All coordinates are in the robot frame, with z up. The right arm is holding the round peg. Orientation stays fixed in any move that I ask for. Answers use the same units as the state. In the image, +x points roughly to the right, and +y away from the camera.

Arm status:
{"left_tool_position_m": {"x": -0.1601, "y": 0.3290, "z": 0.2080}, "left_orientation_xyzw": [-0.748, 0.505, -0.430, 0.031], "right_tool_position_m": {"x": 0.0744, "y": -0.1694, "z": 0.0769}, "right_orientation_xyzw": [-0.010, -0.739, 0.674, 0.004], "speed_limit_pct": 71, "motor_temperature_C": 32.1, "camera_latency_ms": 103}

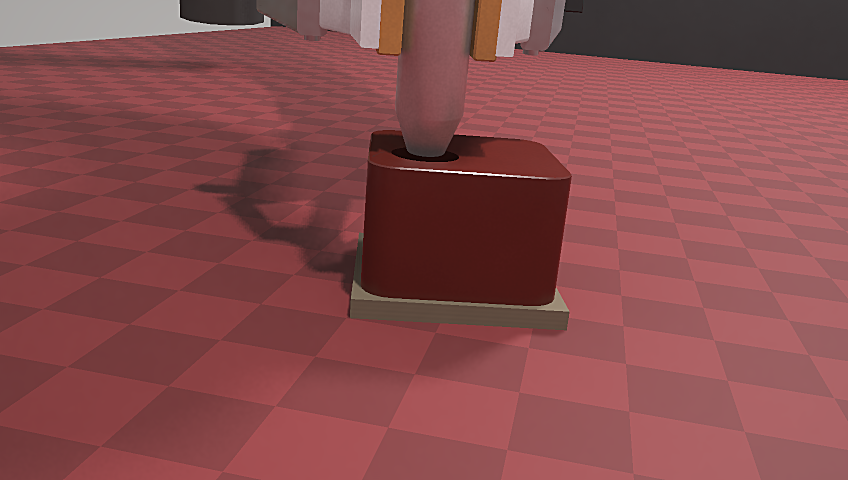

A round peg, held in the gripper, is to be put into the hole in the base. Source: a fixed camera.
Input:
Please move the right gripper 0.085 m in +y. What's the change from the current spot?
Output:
{"x": 0.0000, "y": 0.0850, "z": 0.0000}
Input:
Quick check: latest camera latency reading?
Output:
103 ms
